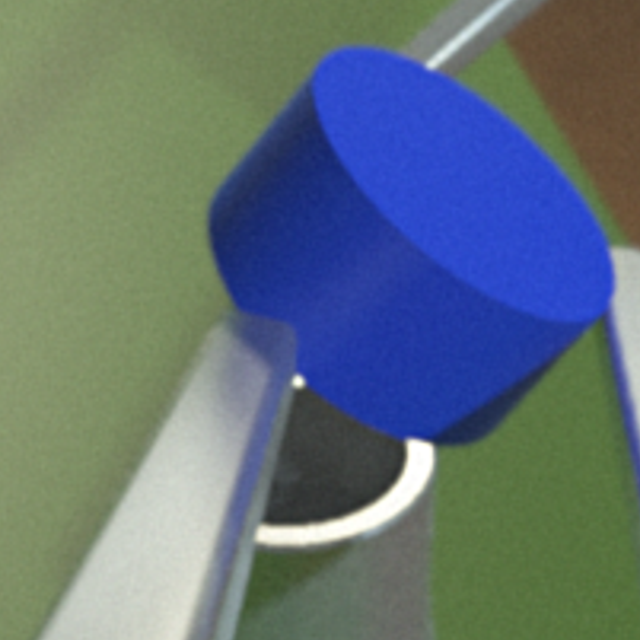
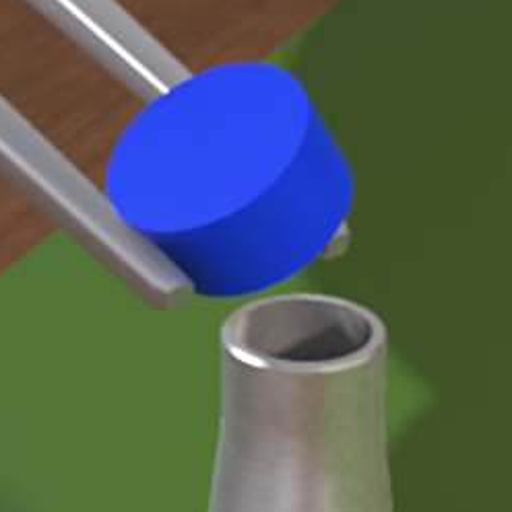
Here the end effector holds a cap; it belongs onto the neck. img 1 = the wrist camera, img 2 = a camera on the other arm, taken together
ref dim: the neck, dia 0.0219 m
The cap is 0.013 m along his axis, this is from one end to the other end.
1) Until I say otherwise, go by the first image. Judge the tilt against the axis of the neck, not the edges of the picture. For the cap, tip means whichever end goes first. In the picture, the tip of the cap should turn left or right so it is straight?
right
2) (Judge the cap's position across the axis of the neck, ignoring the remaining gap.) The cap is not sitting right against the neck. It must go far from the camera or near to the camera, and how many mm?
Far from the camera, by 4.4 mm.
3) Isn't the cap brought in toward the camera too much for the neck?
Yes
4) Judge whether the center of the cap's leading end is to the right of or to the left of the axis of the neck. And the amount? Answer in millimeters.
4.6 mm right
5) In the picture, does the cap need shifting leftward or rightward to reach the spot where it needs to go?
It needs shifting leftward.
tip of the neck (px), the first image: (293, 452)
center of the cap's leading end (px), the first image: (359, 304)
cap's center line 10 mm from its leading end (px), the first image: (443, 209)
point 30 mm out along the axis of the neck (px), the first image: (300, 105)
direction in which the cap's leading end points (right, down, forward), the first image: [-0.62, 0.73, 0.29]
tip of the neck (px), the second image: (304, 329)
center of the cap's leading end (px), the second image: (255, 214)
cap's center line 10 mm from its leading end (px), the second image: (218, 161)
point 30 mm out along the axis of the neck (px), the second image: (308, 111)
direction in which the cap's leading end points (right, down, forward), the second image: [0.31, 0.53, 0.79]
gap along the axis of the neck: 16.3 mm
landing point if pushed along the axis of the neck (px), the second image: (256, 328)
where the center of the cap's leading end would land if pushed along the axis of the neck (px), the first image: (353, 488)
